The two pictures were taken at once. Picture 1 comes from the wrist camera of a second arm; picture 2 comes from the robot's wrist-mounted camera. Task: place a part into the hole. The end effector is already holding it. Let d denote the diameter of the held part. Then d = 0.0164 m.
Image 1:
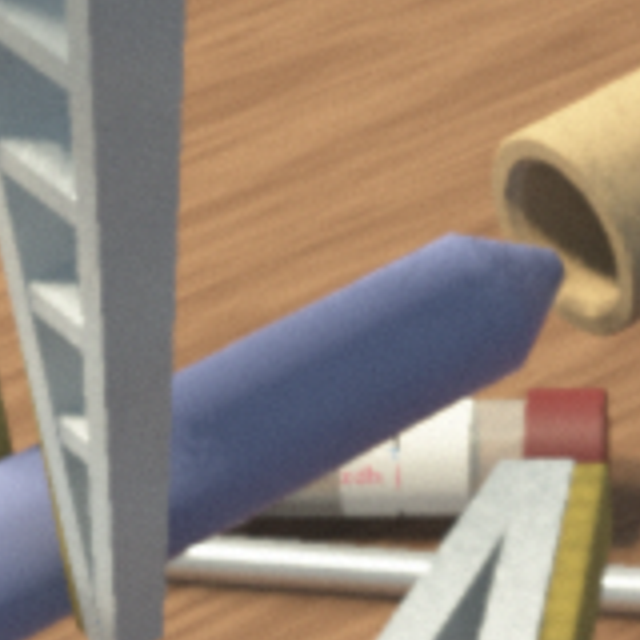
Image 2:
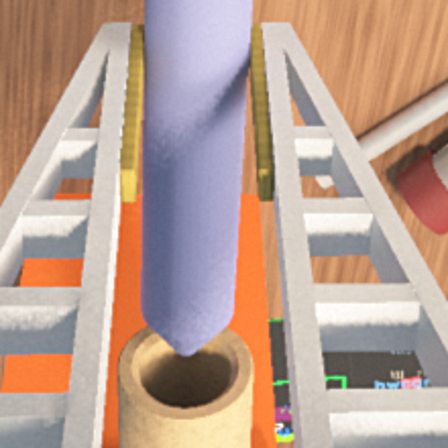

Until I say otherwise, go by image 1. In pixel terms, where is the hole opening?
(561, 237)

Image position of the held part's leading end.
(554, 265)

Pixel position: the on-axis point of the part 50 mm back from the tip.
(154, 476)

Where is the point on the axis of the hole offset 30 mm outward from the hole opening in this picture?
(332, 361)

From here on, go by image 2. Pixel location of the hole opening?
(185, 365)

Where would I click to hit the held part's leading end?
(185, 346)

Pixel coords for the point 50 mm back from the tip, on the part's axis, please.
(194, 119)

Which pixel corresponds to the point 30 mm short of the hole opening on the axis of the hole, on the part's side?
(186, 235)

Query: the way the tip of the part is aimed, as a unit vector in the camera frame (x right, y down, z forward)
[-0.04, 0.88, 0.46]

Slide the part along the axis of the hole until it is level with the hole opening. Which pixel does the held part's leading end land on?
(185, 351)

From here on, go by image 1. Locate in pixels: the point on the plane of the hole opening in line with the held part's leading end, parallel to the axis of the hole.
(562, 261)

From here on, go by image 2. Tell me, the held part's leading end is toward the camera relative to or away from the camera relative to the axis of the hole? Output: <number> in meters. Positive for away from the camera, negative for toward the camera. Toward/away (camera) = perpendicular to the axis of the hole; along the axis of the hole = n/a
0.003

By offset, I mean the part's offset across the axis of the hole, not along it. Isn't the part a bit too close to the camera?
No

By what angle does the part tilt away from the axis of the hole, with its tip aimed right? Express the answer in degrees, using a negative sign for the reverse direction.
-1

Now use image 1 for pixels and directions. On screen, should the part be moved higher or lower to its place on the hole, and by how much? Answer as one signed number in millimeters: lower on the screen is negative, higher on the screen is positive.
+2 mm

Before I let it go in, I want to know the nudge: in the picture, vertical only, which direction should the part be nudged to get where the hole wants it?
Up
